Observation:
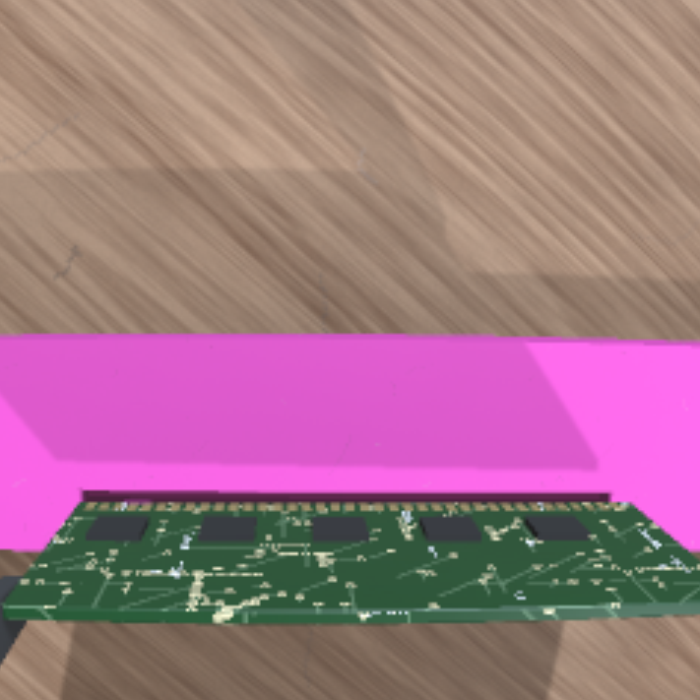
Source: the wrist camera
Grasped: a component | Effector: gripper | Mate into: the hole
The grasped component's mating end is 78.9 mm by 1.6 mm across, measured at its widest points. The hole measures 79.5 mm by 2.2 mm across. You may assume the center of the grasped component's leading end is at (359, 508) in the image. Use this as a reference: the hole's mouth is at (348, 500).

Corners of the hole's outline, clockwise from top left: (88, 491), (603, 493), (602, 507), (88, 505)
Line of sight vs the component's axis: 16°

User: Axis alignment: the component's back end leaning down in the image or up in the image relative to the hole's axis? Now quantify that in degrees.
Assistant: 2° down

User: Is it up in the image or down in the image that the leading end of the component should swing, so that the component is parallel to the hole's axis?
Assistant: Down

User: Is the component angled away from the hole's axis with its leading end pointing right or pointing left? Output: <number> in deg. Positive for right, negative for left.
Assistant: -1

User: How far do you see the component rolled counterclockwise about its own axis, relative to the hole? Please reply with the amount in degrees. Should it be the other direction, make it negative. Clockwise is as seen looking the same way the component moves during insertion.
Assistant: 0
